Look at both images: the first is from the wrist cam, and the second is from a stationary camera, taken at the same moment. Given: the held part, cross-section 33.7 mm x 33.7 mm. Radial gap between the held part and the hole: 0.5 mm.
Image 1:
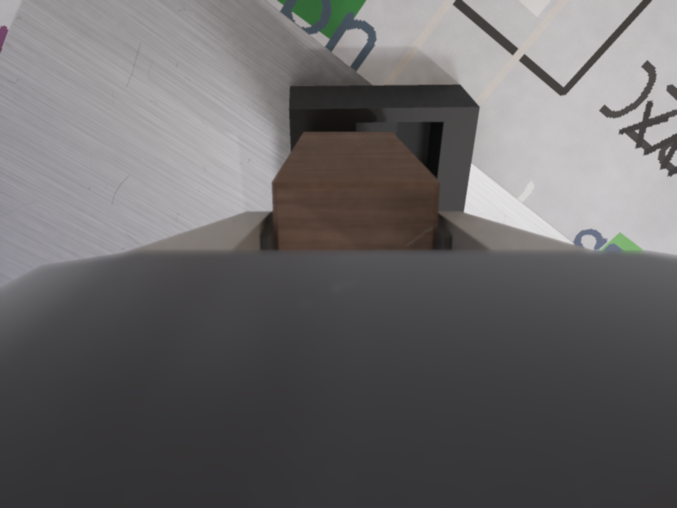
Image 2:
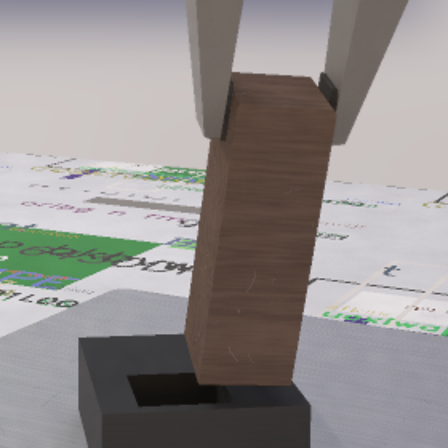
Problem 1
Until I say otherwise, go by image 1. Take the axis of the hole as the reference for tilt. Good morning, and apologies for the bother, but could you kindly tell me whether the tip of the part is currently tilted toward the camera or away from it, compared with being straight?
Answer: Away

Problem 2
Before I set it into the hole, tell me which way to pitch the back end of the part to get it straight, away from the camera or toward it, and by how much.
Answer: Away from the camera by 16°

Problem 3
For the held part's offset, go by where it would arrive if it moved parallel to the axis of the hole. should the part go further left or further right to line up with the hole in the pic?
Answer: further right
